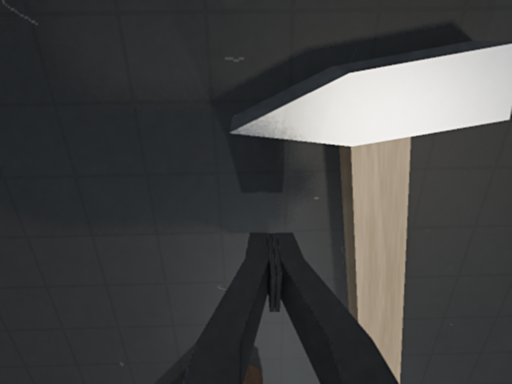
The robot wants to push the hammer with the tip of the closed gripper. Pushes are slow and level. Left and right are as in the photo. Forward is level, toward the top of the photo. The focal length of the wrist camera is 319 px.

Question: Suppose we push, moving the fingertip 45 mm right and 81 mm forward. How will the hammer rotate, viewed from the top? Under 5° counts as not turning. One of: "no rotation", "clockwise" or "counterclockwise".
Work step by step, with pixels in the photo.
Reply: The push goes from (270, 249) to (411, 47).
In the photo, it goes mostly up.
The center of mass is at (382, 120). Projected to the push's height, it's at (390, 125).
The push's line passes left of the center of mass.
Pushing up, left of the center of mass, turns it clockwise.
Answer: clockwise
